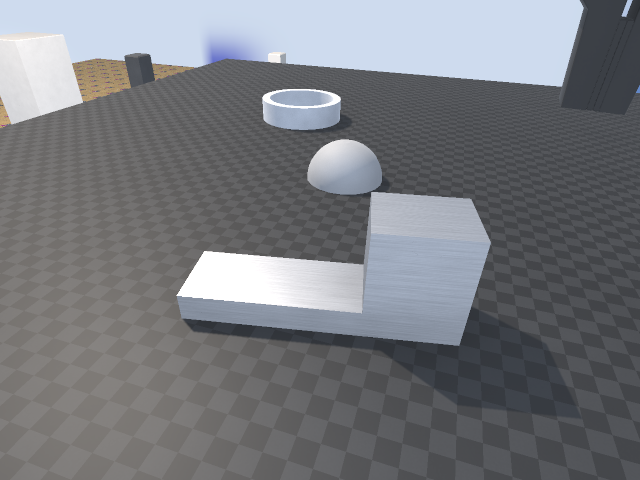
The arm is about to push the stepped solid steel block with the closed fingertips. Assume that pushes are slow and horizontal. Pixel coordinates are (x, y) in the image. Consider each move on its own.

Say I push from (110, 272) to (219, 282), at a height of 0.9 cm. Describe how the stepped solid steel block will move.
It slides along with almost no turn.

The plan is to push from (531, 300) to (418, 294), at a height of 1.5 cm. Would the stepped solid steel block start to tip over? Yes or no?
No

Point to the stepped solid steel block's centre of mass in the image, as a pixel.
(367, 275)
